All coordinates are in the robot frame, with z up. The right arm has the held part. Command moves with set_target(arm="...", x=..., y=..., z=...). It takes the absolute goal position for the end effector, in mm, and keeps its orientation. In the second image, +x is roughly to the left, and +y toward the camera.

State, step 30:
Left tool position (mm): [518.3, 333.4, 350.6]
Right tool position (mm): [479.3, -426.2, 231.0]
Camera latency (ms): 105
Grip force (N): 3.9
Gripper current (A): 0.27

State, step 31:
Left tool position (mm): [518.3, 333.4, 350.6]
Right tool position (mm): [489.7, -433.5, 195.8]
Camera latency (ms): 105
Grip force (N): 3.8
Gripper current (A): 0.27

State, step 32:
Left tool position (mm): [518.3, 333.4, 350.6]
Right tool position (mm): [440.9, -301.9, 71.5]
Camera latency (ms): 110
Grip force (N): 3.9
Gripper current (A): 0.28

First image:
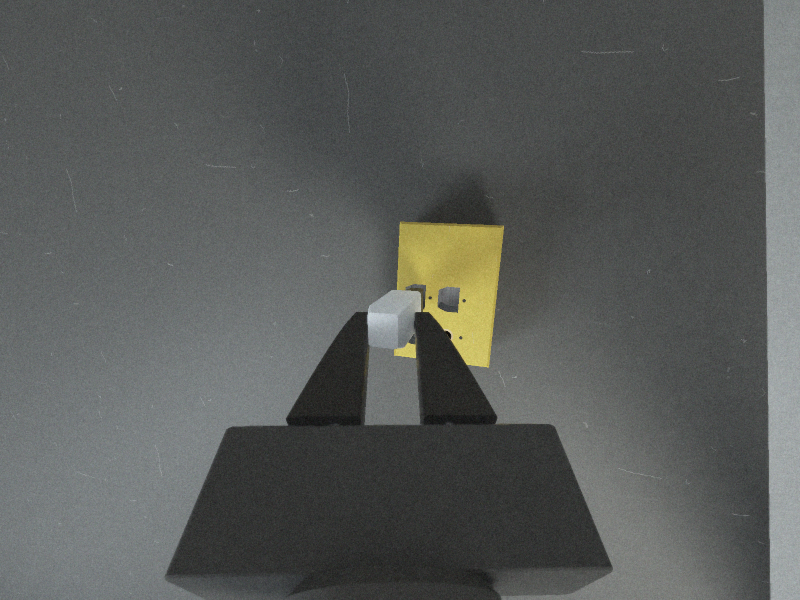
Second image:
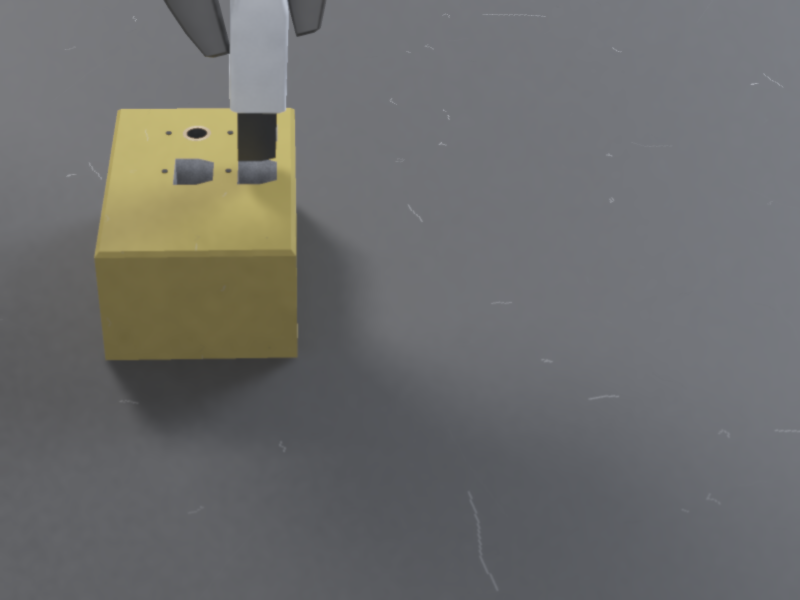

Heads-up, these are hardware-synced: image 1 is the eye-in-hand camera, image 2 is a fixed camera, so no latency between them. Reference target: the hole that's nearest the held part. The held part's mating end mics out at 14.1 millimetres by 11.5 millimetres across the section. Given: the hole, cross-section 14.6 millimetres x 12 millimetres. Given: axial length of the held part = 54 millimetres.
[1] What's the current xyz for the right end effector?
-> [440.9, -301.9, 71.5]

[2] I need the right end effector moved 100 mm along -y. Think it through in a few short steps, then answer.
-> Now at [440.9, -301.9, 71.5]
Move by [0.0, -100.0, 0.0]
x: 440.9 + 0.0 = 440.9
y: -301.9 - 100.0 = -401.9
z: 71.5 + 0.0 = 71.5
So: set_target(arm="right", x=440.9, y=-401.9, z=71.5)

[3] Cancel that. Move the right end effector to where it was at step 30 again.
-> set_target(arm="right", x=479.3, y=-426.2, z=231.0)

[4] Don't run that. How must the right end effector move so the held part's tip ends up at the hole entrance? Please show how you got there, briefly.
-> Now at [440.9, -301.9, 71.5]
Move by [-0.1, 0.8, -7.0]
x: 440.9 - 0.1 = 440.8
y: -301.9 + 0.8 = -301.1
z: 71.5 - 7.0 = 64.5
So: set_target(arm="right", x=440.8, y=-301.1, z=64.5)
